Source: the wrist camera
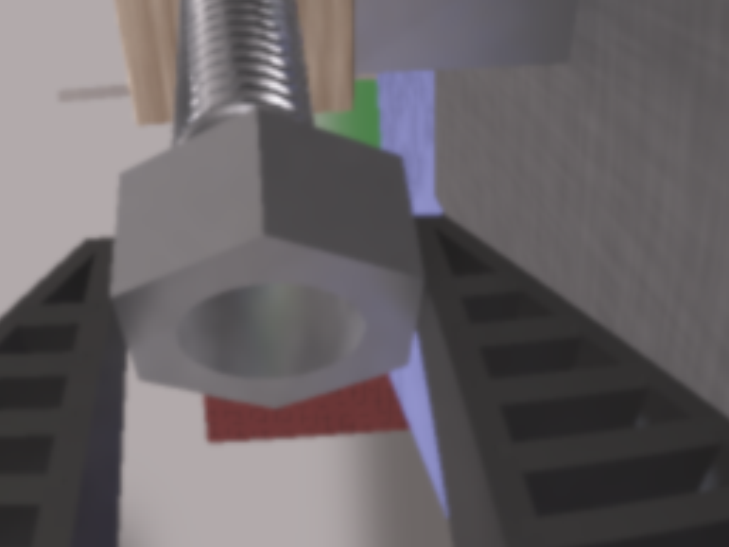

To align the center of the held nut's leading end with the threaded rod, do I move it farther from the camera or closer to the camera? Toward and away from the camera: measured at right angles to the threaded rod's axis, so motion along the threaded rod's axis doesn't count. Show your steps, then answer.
Leading end at (264, 212), threaded rod at (246, 166)
Gap along the axis ≈ 11.3 mm
Pushed straight on, it lands at (260, 153)
Its miss has a component of 12.8 px closer to the camera
Scale that way ≈ 5.9 px/mm
Offset = 12.8 / 5.9 = 2.2 mm
So: farther
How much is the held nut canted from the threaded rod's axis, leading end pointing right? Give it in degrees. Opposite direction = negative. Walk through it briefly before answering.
Leading end at (264, 212)
10 mm back along its center line: (268, 282)
If it were straight, that would be at (268, 273)
The difference has a component of 0.7 px left
At about 8.86 px/mm, that's 0.7 / 8.86 = 0.1 mm
Its tail end leans asin(0.1 / 10) = 1° that way, so its leading end points right
So: +1
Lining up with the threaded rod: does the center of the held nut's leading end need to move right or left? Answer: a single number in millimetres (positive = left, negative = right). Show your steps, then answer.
Leading end at (264, 212), threaded rod at (246, 166)
Gap along the axis ≈ 11.3 mm
Pushed straight on, it lands at (260, 153)
Its miss has a component of 15.2 px right
Scale that way ≈ 7.69 px/mm
Offset = 15.2 / 7.69 = 2.0 mm
So: +2.0
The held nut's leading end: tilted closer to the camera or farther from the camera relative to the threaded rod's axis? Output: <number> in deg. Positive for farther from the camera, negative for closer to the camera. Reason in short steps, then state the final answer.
If it were straight, the held nut would be seen about 43° from end-on
It's seen about 52° from end-on
Its tail end leans 52 - 43 = 9° farther from the camera, so its leading end points closer to the camera
So: -9
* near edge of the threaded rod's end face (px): (242, 111)
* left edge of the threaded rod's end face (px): (177, 170)
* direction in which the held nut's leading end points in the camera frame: [-0.01, -0.78, 0.62]
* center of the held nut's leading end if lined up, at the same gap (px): (248, 226)
